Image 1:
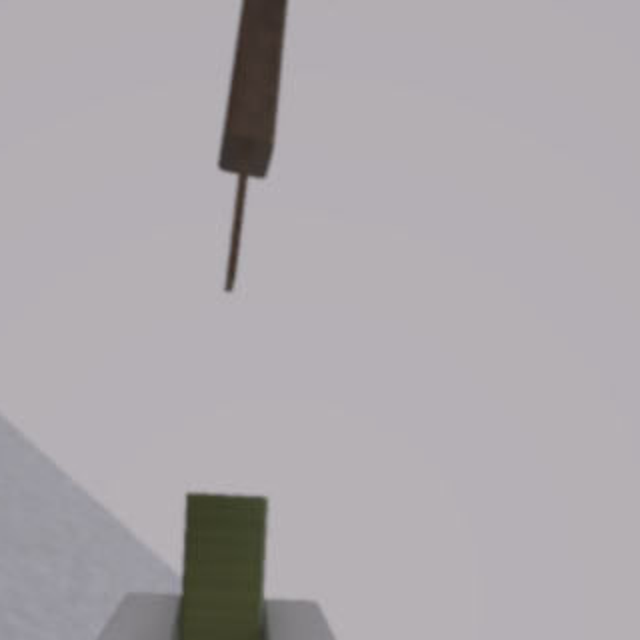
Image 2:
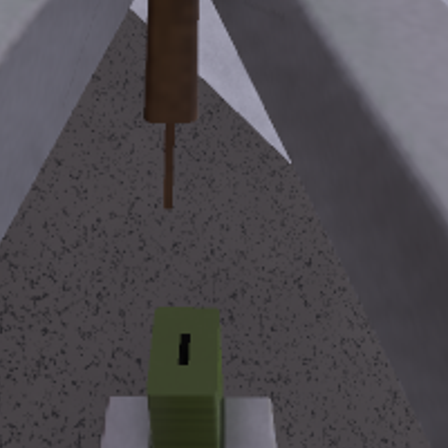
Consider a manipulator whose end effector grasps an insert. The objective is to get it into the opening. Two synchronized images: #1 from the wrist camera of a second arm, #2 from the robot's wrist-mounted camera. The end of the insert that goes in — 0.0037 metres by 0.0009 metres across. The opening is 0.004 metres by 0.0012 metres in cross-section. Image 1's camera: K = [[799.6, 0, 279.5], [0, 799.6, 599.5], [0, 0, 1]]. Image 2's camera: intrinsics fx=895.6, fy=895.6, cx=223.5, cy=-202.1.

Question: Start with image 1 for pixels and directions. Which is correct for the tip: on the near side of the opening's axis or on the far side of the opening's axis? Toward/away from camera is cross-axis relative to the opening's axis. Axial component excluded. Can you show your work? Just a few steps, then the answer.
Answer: Image 1: tip at (229, 285), opening at (227, 501)
Image 2: tip at (168, 196), opening at (184, 349)
Let g be the gap along the axis, d the offset away from image 1's camera, and s the offset to the right in image 1
s ≈ -0.8 mm
In image 1 it looks 23.1 mm out along the axis: 0.99 g - 0.13 d = 23.1
In image 2 it looks 14.7 mm out along the axis: 0.57 g + 0.81 d - 0.11 s = 14.7
Solving: g = 23.5 mm, d = 1.5 mm
Answer: Far side
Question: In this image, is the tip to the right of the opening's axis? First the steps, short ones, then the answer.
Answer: Tip at (229, 285), opening at (227, 501)
Gap along the axis ≈ 23.5 mm
Pushed straight in, it lands at (219, 503)
Its miss has a component of 7.5 px left
Scale that way ≈ 9.42 px/mm
Offset = 7.5 / 9.42 = 0.8 mm
Answer: No
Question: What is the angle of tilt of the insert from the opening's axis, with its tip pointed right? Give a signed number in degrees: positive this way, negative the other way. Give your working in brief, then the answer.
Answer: Tip at (229, 285)
20 mm back along its center line: (251, 103)
If it were straight, that would be at (238, 101)
The difference has a component of 13.6 px right
At about 9.29 px/mm, that's 13.6 / 9.29 = 1.5 mm
Its tail end leans asin(1.5 / 20) = 4° that way, so its tip points left
Answer: -4
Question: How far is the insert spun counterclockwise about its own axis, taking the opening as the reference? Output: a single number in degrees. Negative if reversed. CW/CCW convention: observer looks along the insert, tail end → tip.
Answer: 5
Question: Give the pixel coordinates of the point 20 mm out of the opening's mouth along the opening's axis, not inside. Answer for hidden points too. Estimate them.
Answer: (235, 313)
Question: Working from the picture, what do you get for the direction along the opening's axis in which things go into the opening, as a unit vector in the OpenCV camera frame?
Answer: [-0.05, 1.00, -0.01]
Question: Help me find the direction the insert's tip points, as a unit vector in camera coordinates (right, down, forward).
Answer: [-0.12, 0.99, -0.02]
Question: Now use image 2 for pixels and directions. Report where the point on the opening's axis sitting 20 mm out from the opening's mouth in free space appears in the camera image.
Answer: (175, 229)
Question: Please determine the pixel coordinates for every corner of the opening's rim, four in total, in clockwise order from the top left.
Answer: (180, 333), (190, 333), (188, 365), (178, 365)
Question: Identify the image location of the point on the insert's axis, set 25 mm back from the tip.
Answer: (172, 12)
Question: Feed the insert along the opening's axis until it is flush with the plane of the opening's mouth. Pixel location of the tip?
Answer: (178, 337)
